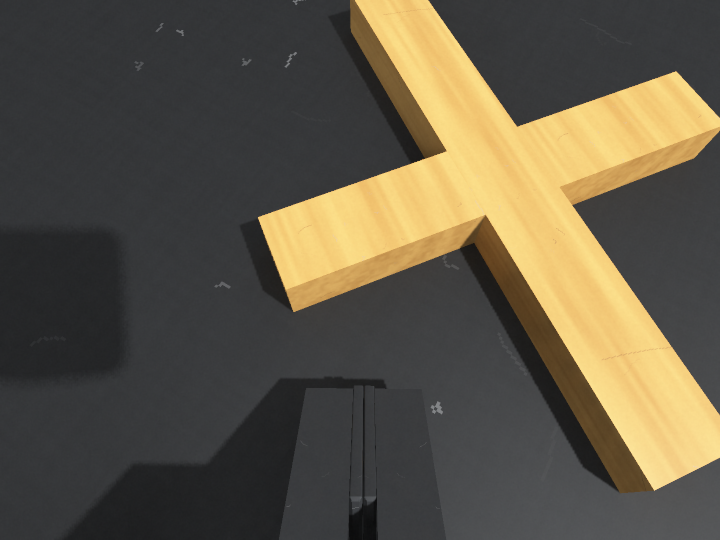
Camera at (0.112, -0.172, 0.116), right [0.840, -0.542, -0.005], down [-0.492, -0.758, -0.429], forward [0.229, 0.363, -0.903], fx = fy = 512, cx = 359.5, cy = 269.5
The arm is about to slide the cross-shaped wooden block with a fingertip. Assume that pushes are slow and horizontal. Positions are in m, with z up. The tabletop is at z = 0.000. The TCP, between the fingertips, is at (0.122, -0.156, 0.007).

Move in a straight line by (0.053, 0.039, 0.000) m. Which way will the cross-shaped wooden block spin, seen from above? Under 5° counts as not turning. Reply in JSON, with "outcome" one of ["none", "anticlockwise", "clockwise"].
{"outcome": "clockwise"}

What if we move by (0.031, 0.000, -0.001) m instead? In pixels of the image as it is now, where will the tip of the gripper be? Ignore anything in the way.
(482, 334)
